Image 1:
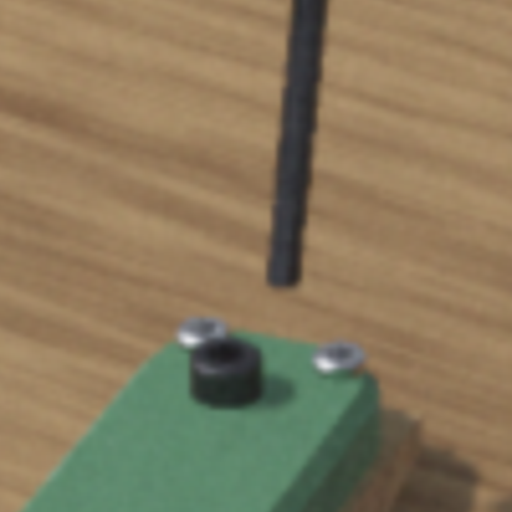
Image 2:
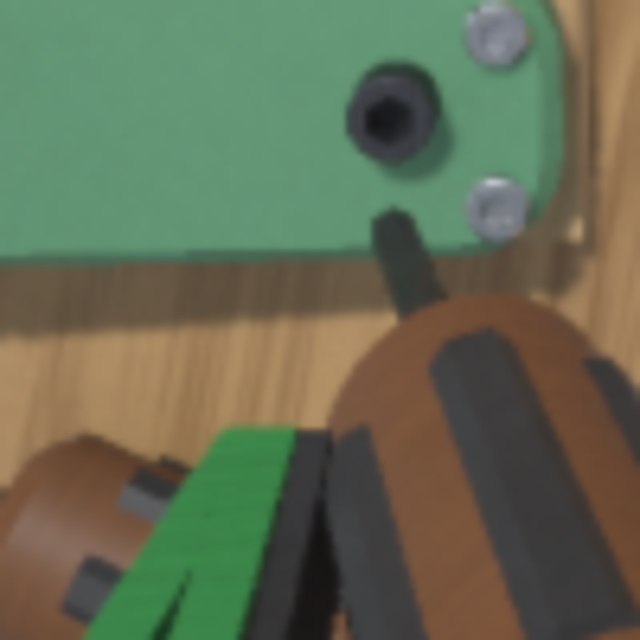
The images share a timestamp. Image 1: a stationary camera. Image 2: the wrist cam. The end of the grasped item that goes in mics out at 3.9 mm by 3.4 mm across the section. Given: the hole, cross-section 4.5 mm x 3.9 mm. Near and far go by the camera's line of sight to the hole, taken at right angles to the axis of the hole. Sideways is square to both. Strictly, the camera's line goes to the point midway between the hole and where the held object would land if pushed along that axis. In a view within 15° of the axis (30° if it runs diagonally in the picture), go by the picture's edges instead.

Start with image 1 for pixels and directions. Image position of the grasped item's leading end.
[282, 286]
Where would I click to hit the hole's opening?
[226, 353]
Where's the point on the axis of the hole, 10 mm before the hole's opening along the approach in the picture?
[224, 269]
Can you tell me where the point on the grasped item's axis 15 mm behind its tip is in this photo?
[296, 146]
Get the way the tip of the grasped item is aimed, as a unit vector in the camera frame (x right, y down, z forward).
[-0.11, 0.98, 0.18]
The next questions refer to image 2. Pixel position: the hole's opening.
[389, 121]
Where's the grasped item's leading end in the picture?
[391, 227]
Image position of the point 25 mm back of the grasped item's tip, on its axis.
[444, 364]
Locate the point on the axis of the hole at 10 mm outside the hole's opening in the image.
[371, 164]
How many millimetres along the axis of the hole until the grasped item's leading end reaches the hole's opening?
8.5 mm
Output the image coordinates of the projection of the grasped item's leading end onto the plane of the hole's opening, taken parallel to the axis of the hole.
[405, 188]
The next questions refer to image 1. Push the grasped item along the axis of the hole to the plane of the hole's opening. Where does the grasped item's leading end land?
[283, 357]
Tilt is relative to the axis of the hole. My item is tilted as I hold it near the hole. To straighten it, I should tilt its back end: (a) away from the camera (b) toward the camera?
b
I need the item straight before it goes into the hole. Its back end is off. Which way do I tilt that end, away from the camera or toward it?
Toward the camera.
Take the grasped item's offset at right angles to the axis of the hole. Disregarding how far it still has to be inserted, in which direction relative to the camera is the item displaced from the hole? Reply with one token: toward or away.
toward
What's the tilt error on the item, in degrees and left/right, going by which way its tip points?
6° left
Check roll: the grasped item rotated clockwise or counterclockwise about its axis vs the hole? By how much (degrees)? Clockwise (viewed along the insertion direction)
Can't tell exactly from this view: somewhere between 5° clockwise and 28° counterclockwise. A closer look or another angle would help.
